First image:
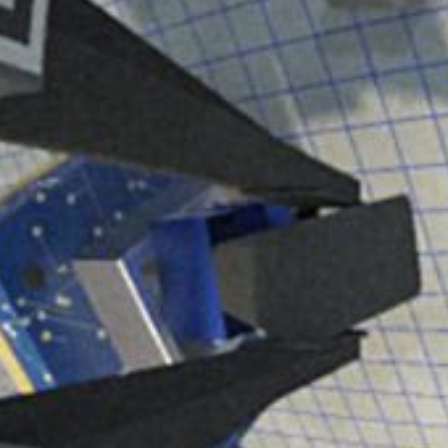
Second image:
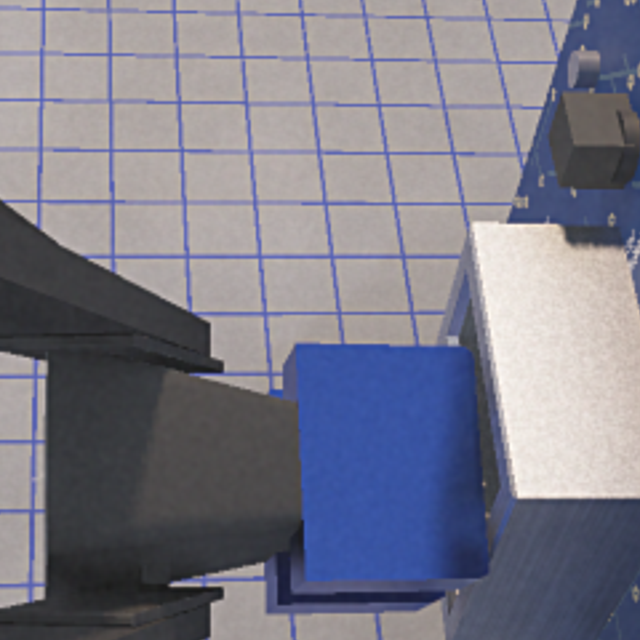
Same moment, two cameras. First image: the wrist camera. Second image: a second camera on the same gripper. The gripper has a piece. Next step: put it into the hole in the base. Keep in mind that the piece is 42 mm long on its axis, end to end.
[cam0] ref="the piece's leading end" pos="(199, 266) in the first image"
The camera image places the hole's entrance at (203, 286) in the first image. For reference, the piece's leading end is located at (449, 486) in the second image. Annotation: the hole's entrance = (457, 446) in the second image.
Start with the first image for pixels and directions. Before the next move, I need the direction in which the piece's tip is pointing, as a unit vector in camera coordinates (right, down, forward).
[-0.83, 0.00, 0.56]
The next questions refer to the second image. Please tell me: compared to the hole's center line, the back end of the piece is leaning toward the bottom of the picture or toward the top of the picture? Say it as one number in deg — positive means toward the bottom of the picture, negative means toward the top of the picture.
0
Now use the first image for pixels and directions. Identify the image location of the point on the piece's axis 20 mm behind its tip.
(266, 265)
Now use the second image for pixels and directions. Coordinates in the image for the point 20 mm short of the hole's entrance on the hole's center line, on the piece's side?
(274, 446)
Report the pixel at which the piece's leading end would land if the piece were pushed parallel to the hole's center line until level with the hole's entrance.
(463, 486)
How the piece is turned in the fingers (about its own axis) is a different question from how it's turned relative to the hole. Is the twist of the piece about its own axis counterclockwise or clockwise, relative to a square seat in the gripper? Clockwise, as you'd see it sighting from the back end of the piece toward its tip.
counterclockwise
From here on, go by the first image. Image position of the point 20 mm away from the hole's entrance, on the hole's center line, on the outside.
(275, 288)
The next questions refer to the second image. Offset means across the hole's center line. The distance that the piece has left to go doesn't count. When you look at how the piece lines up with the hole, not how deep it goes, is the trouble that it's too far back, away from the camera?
No
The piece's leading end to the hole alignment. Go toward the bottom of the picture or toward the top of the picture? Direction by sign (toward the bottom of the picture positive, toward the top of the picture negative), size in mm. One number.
-4.3
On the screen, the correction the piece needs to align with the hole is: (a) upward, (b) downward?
(a) upward
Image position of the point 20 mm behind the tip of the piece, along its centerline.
(263, 486)
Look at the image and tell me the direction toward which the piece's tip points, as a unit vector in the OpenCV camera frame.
[0.98, 0.00, 0.19]
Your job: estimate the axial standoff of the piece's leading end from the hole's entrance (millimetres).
1.5 mm
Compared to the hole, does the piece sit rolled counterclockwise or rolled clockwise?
clockwise
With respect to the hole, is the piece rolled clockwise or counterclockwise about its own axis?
clockwise
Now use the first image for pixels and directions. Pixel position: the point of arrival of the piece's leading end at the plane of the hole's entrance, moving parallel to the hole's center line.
(194, 266)
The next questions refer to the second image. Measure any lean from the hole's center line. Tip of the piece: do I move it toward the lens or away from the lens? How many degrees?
Toward the lens, 5°
